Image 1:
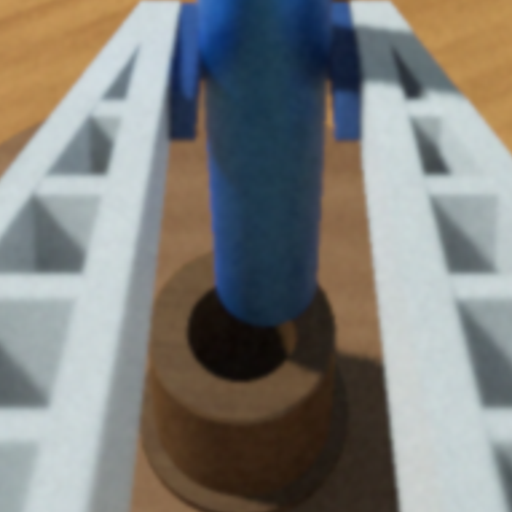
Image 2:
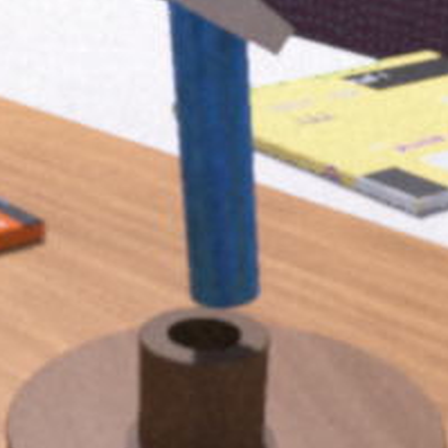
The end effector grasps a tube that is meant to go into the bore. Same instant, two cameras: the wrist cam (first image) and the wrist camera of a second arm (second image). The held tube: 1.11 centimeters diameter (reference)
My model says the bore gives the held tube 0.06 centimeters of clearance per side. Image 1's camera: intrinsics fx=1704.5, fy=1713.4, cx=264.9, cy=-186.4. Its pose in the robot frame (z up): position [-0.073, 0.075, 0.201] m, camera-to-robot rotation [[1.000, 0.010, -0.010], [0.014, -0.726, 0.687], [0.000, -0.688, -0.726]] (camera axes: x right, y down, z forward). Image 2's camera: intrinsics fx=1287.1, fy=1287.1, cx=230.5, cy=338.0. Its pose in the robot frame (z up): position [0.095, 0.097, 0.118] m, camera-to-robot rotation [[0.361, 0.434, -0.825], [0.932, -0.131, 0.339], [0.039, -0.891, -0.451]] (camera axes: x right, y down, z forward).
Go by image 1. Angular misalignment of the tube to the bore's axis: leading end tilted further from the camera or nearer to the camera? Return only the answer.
Further
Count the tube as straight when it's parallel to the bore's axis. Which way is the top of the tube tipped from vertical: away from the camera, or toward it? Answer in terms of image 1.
toward
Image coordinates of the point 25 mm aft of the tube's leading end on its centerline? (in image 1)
(266, 172)
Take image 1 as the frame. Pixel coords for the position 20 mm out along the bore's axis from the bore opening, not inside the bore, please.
(239, 237)
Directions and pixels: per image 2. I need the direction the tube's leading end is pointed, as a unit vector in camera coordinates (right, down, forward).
[0.05, 0.87, 0.48]
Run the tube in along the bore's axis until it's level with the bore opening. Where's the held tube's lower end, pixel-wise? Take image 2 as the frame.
(223, 339)
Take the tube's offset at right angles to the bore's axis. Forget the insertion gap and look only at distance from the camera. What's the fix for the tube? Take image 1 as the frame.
Move it toward the camera.
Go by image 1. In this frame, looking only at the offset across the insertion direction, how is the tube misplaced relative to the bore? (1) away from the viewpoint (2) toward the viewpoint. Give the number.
1
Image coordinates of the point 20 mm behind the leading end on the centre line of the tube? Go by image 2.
(217, 172)
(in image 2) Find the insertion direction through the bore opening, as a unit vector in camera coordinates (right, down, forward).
[-0.04, 0.89, 0.45]
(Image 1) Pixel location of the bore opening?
(241, 330)
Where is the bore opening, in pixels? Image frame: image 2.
(204, 333)
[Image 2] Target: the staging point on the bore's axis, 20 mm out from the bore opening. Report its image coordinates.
(208, 216)
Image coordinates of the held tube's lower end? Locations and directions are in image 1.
(266, 275)
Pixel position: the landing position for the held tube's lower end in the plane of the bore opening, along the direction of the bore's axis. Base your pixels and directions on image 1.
(266, 312)
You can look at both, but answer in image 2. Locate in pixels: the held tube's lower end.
(225, 292)
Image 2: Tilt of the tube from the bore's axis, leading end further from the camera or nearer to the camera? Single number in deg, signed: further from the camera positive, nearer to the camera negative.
2
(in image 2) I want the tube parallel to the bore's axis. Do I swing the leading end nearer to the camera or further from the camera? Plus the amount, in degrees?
2 degrees nearer
